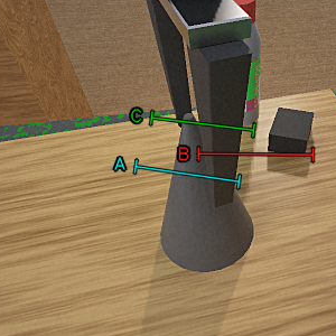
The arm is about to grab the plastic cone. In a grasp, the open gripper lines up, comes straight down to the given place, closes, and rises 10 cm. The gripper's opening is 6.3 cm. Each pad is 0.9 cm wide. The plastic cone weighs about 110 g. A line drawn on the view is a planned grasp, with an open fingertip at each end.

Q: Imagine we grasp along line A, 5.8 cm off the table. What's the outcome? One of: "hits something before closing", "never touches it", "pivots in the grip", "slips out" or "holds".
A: holds
